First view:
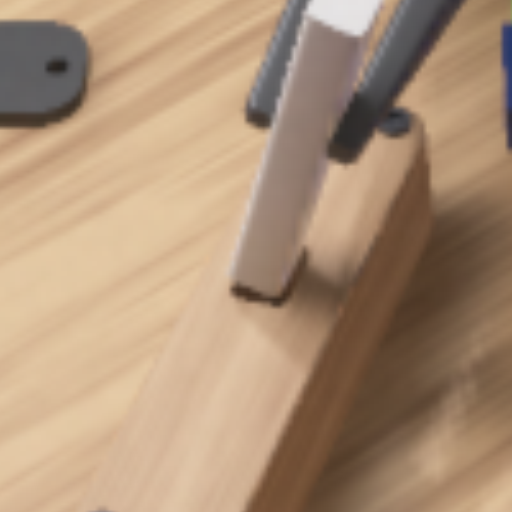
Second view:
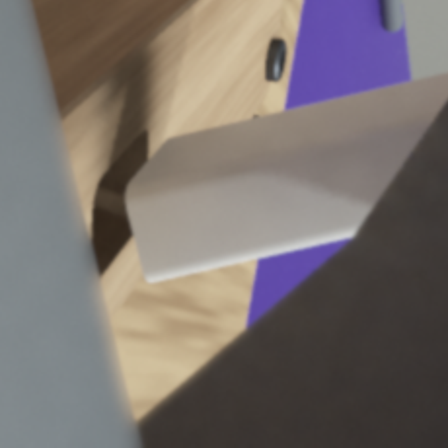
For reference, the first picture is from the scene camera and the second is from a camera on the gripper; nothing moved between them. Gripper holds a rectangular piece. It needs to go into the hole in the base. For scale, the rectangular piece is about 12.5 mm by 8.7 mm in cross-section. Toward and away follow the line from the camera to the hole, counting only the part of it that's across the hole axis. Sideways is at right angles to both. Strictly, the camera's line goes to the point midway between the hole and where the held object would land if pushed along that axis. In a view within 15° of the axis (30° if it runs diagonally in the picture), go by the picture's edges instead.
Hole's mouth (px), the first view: (270, 272)
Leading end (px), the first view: (265, 260)
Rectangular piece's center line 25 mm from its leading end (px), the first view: (296, 160)
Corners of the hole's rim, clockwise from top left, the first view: (257, 237), (314, 248), (284, 308), (226, 296)
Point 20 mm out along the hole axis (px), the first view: (256, 182)
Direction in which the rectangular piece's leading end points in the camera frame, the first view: [-0.34, 0.56, 0.76]
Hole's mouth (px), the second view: (120, 204)
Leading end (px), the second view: (160, 206)
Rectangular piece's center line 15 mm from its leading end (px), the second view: (321, 169)
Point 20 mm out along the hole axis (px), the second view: (342, 223)
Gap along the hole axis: 3.4 mm
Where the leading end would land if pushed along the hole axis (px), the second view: (123, 203)
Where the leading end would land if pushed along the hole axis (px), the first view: (268, 275)
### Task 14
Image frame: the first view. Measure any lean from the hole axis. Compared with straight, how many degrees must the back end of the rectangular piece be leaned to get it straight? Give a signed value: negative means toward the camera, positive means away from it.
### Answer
+8°
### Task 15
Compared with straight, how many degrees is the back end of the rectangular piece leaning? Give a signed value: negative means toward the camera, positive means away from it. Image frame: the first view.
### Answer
-8°
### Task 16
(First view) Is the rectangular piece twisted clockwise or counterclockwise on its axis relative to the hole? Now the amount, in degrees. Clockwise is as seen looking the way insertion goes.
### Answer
0 degrees
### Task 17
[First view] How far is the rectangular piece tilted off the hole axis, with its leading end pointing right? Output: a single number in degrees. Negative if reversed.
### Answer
-16
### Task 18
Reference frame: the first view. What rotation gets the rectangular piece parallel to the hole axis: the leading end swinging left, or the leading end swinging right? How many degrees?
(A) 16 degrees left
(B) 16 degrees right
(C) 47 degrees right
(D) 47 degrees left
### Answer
B
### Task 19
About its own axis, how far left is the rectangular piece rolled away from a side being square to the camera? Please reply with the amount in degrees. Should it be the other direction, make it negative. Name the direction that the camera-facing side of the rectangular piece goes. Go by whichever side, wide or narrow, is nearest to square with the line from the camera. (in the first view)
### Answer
7
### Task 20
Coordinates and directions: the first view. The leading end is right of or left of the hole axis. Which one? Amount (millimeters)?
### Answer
Left, 0.5 mm
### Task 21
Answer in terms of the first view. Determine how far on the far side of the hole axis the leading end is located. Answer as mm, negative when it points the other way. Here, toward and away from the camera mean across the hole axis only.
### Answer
-0.5
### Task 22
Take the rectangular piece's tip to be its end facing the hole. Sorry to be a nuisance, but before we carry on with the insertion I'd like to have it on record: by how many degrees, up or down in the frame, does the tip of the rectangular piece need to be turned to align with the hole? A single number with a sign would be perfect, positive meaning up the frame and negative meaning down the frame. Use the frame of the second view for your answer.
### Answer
+16°
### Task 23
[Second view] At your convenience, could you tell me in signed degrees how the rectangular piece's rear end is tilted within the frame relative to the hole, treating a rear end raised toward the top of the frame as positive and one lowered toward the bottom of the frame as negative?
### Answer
+16°
